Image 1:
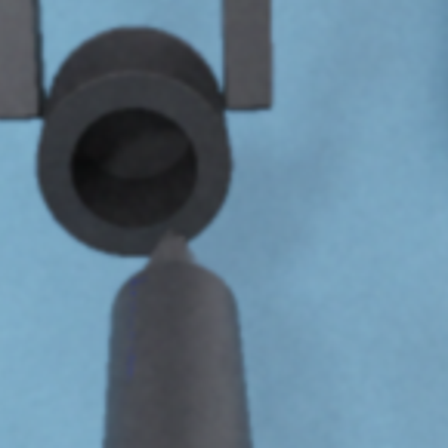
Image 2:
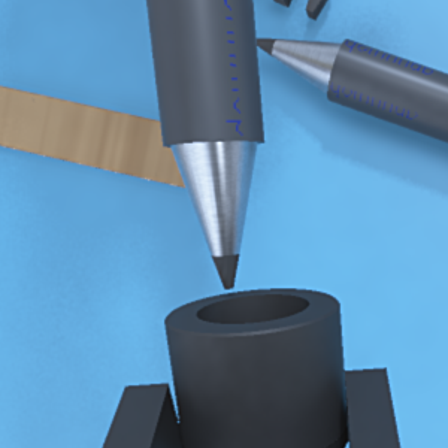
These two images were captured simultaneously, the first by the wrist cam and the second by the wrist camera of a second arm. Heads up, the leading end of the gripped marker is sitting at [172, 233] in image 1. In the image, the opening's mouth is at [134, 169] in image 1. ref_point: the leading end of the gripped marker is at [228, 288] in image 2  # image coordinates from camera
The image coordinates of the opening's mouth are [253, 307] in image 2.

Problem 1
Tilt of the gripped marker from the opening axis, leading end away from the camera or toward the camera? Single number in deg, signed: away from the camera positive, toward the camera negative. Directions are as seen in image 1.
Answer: -3
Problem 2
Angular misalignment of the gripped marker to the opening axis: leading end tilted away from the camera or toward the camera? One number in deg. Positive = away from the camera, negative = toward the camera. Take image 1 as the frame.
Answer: -3
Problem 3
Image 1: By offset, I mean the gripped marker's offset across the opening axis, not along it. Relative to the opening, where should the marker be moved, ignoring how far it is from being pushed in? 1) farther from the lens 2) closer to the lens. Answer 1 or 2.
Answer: 2
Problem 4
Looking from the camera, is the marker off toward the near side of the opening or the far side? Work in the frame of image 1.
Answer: Far side
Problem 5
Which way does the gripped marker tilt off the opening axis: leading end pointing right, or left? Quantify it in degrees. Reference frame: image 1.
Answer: 0°
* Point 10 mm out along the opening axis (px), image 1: [133, 193]
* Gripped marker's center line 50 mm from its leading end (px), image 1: [176, 408]
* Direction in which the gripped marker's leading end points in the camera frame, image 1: [0.01, -0.57, 0.82]
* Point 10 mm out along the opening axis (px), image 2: [247, 252]
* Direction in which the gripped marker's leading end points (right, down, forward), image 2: [0.05, 0.97, 0.22]
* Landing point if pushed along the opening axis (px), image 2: [229, 296]
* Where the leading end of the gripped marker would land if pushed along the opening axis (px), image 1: [172, 229]
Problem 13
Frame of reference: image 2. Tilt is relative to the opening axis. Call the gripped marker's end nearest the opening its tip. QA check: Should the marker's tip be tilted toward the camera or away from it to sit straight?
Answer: The tip should be tilted 3° away from the camera.
